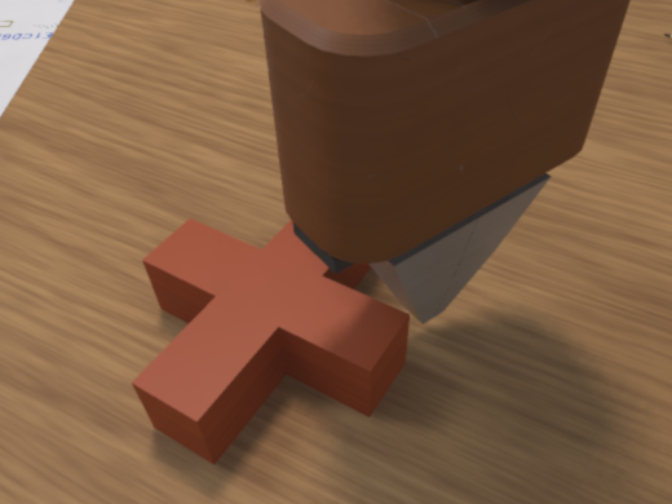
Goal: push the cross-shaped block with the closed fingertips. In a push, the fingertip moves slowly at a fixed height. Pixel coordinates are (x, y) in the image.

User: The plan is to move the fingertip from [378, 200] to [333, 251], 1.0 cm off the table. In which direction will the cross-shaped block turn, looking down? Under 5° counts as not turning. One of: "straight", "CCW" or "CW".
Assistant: straight
